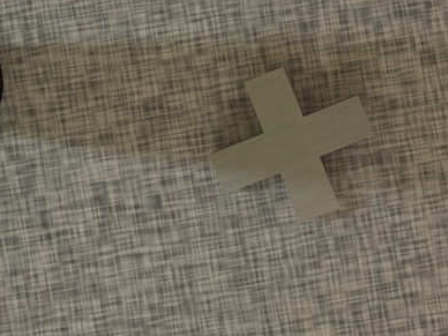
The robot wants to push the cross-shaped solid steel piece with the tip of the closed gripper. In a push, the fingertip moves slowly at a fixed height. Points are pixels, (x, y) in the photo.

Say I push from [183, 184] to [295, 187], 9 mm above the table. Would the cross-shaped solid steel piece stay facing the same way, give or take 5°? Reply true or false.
false
